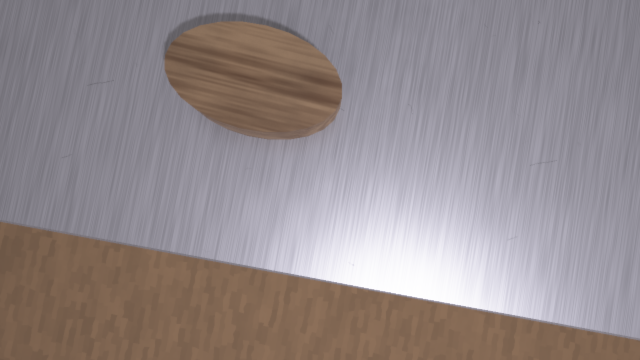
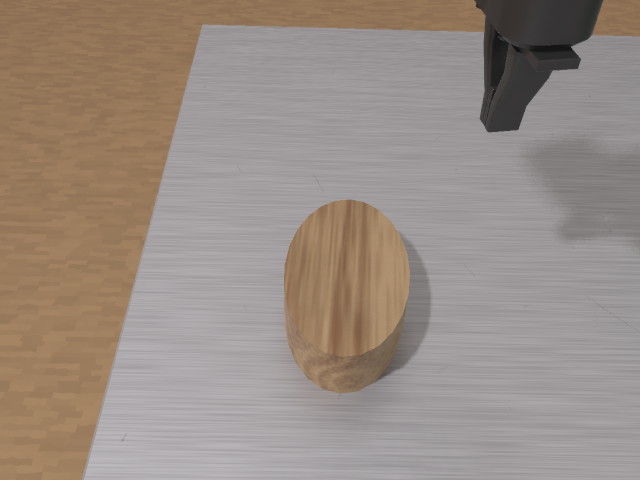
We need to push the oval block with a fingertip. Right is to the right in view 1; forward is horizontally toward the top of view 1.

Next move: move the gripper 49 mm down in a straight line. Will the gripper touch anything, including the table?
No
